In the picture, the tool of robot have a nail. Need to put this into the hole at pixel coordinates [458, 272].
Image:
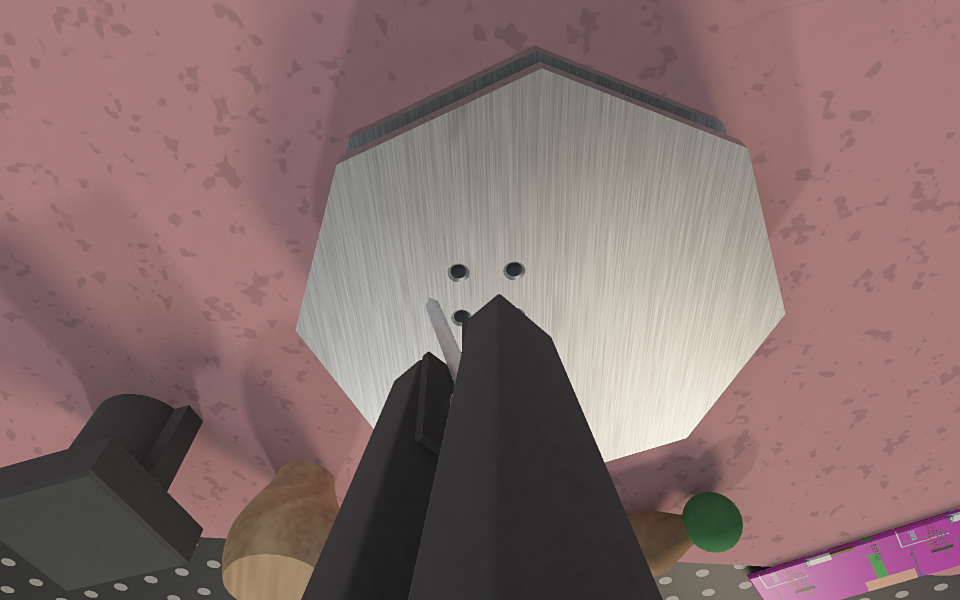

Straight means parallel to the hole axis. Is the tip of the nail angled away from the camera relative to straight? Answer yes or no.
yes

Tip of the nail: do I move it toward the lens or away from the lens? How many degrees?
Toward the lens, 15°

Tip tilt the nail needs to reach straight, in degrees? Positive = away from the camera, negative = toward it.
-15°

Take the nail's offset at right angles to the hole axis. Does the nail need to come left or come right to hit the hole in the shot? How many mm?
Right, 6 mm

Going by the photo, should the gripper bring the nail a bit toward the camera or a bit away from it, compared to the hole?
A bit away from the camera, 4 mm.

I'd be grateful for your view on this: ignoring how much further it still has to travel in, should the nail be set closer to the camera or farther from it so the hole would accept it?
farther

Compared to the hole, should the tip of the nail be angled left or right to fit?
Right.

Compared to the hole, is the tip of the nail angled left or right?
Left.

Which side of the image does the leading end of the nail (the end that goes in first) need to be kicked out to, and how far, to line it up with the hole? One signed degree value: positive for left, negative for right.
-11°
